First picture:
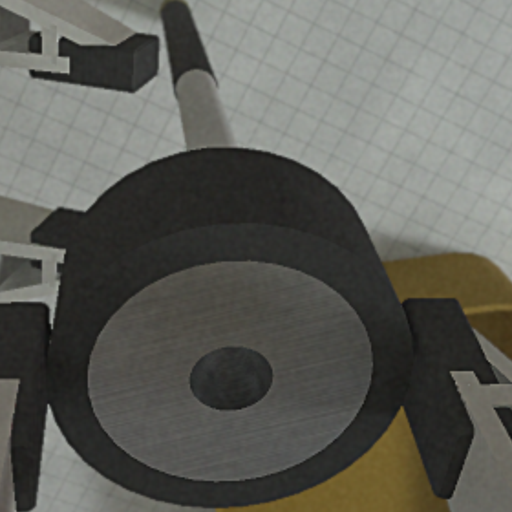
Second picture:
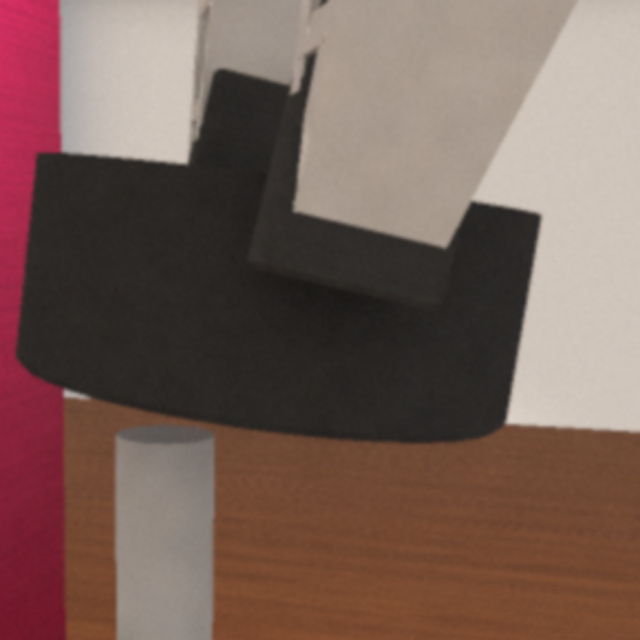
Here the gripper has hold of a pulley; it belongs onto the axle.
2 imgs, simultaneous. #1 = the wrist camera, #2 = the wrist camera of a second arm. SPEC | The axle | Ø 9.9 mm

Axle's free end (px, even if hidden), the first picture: (230, 215)
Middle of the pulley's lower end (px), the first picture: (218, 282)
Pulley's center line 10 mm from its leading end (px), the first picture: (224, 326)
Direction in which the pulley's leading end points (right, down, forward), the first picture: [-0.06, -0.39, 0.92]
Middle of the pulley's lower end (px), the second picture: (256, 388)
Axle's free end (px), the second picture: (165, 434)
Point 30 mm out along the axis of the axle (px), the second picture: (166, 129)
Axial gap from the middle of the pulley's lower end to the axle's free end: 4.9 mm
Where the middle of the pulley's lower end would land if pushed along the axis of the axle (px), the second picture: (255, 436)
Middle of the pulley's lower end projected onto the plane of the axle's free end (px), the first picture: (215, 265)
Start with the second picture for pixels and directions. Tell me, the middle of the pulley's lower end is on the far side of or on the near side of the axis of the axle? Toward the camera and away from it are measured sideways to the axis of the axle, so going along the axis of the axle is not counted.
Near side
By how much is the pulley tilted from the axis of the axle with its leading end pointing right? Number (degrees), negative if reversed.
-6.8
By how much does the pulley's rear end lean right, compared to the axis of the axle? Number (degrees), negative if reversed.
+6.8
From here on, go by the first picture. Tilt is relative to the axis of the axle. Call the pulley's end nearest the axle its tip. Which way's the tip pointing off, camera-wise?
Toward the camera.
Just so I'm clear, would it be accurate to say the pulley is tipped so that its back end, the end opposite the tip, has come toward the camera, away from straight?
No
